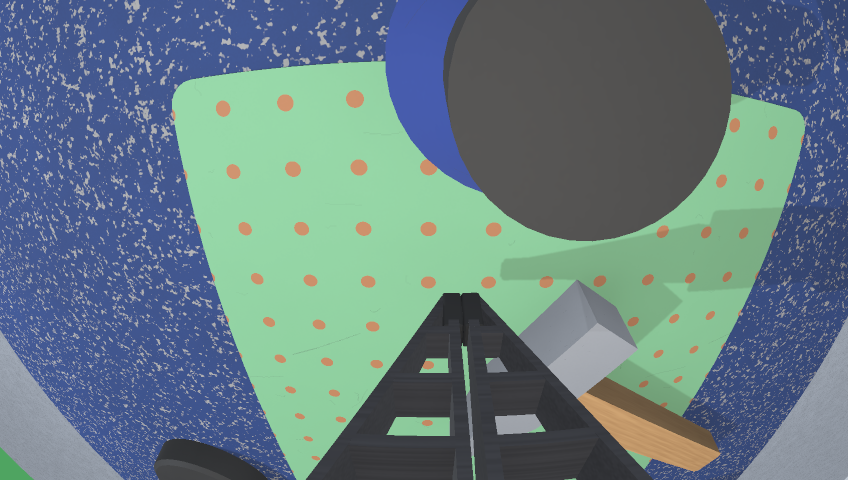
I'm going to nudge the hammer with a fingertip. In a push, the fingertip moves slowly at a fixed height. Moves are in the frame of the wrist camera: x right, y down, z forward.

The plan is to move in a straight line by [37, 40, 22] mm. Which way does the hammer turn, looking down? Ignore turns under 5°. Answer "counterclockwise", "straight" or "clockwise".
straight
